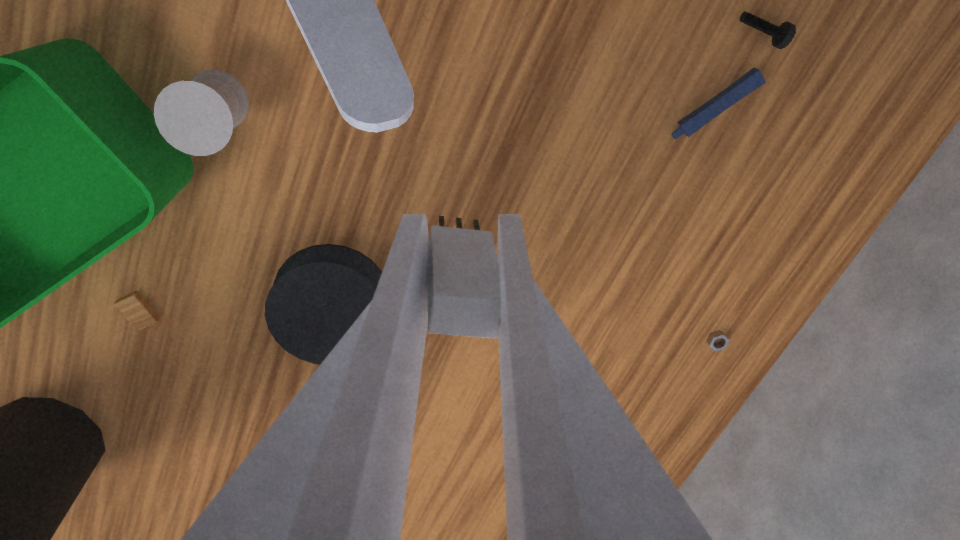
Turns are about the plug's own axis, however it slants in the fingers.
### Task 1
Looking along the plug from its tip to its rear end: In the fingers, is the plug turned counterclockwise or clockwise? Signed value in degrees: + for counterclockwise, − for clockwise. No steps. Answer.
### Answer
8.8

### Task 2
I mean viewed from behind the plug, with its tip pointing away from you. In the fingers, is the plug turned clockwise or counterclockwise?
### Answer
Clockwise
